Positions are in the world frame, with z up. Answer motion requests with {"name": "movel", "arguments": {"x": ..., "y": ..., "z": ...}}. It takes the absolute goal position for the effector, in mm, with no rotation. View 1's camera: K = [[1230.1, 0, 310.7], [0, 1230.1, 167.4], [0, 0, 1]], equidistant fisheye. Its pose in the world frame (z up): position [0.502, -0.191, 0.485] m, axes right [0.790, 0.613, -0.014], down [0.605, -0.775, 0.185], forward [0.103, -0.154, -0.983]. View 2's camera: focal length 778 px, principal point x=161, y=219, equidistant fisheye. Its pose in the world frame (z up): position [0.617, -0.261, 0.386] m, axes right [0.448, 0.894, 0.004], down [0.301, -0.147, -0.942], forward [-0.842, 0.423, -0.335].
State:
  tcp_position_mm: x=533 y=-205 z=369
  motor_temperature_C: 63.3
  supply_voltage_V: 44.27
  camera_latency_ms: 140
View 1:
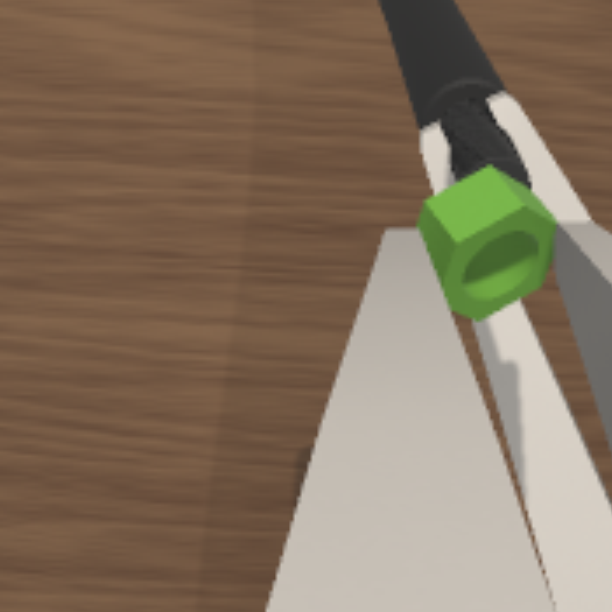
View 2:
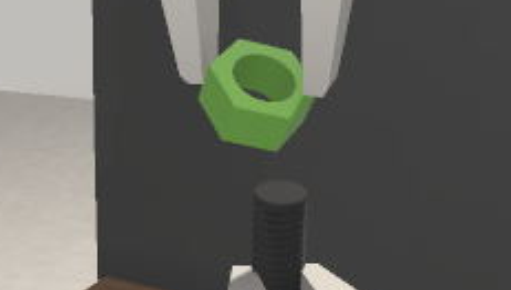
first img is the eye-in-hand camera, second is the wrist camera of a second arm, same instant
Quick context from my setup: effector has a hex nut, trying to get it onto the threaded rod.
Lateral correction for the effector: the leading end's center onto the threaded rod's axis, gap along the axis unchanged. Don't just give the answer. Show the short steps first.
Now at x=533 y=-205 z=369
Move by x=4 y=2 z=0
x: 533 + 4 = 537
y: -205 + 2 = -203
z: 369 + 0 = 369
Answer: {"name": "movel", "arguments": {"x": 537, "y": -203, "z": 369}}

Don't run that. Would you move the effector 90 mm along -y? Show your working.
Now at x=533 y=-205 z=369
Move by x=0 y=-90 z=0
x: 533 + 0 = 533
y: -205 - 90 = -295
z: 369 + 0 = 369
Answer: {"name": "movel", "arguments": {"x": 533, "y": -295, "z": 369}}
